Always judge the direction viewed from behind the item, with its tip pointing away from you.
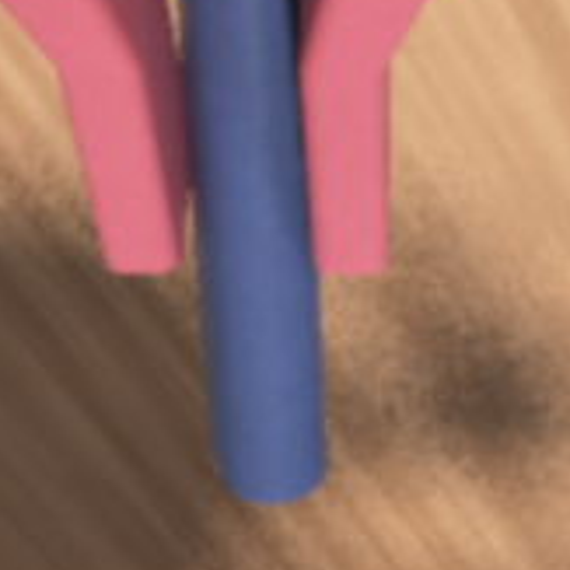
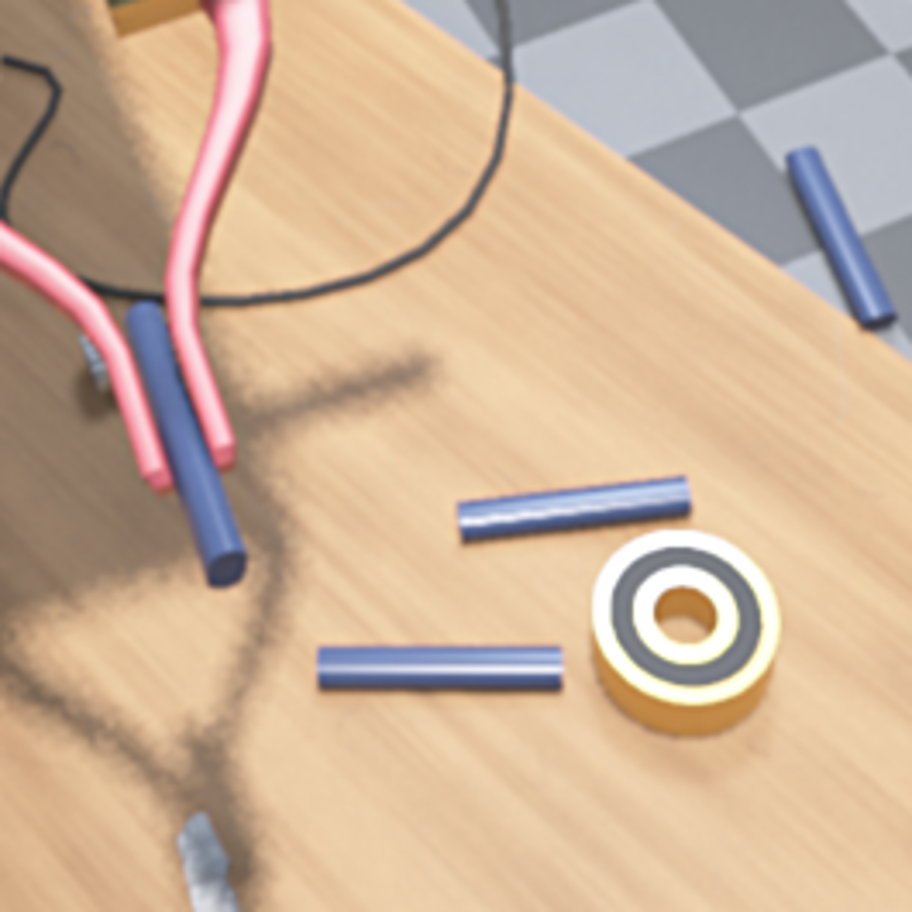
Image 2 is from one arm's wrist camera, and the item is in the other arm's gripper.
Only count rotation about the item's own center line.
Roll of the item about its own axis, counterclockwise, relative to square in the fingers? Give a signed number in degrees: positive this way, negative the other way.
19.1

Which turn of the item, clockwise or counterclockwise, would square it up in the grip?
Clockwise
